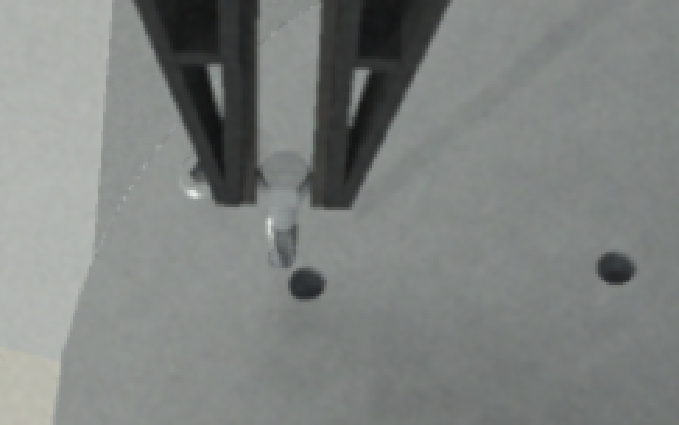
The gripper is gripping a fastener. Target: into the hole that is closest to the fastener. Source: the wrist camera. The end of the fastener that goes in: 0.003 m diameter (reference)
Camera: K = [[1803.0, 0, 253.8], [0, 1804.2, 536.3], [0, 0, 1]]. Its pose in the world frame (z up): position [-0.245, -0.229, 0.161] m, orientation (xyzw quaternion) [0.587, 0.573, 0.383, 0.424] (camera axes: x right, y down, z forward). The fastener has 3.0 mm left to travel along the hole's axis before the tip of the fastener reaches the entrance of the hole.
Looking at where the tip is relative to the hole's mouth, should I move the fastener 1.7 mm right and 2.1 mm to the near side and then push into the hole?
No. Tilt the fastener's rear end 9.6° left and 2.9° to the far side, pivoting on its tip. Then make that move, and slide it straight in.
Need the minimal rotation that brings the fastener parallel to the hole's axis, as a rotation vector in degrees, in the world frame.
[0, 0, 10]
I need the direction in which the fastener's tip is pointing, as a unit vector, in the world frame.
[1.00, -0.05, 0.00]
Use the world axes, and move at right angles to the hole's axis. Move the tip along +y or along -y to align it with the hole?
+y
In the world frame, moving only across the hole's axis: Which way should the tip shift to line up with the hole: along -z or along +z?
+z
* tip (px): x=281, y=257
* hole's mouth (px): x=307, y=283
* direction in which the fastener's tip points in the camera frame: [0.00, 0.35, 0.94]
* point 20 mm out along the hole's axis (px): x=276, y=182
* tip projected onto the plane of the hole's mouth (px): x=286, y=271
